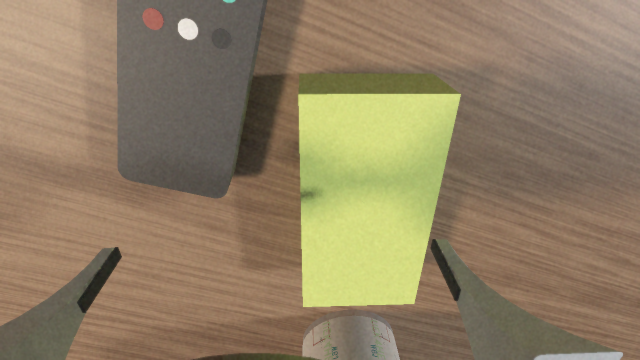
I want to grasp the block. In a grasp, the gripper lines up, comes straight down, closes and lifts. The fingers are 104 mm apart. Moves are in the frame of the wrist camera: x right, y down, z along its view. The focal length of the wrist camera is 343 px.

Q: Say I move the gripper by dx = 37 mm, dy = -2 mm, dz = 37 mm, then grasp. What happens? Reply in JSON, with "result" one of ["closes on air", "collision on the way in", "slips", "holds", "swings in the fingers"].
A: {"result": "closes on air"}

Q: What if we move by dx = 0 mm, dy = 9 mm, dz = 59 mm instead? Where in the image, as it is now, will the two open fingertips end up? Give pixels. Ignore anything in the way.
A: [188, 245] and [394, 240]

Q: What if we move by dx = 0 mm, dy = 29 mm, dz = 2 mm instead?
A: [124, 337] and [429, 326]
